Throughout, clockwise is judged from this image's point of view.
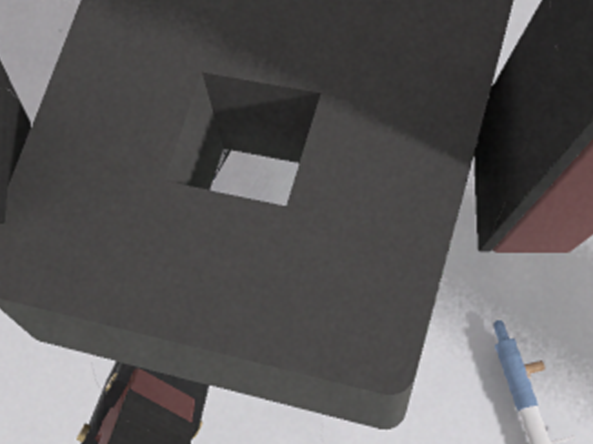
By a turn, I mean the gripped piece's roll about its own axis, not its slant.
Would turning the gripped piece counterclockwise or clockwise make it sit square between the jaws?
counterclockwise
